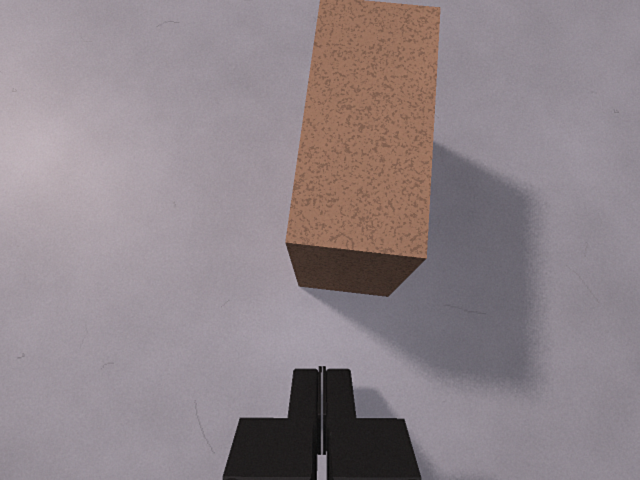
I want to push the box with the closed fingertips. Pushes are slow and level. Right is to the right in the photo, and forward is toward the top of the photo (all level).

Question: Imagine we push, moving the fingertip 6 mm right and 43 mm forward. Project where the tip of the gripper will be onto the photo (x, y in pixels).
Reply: (337, 256)

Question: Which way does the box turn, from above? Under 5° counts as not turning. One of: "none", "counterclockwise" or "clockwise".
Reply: none
